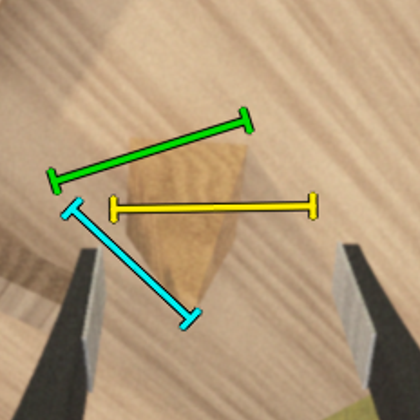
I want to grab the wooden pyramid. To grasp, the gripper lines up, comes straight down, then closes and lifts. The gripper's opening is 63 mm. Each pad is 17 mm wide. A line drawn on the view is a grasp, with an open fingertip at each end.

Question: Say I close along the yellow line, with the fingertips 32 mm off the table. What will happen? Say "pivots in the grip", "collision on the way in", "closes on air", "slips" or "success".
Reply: success
